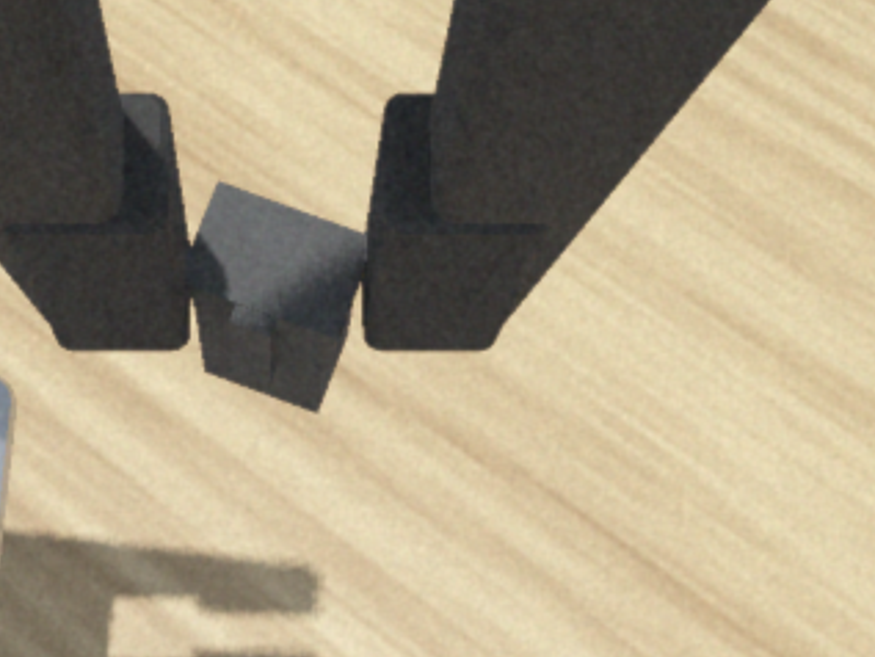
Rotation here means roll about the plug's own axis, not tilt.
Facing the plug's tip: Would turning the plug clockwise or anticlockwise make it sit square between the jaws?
Clockwise
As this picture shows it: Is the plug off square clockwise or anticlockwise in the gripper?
Clockwise
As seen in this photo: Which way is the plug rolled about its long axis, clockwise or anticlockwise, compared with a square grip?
Clockwise
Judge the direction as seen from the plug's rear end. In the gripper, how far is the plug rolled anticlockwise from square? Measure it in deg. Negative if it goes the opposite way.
-21
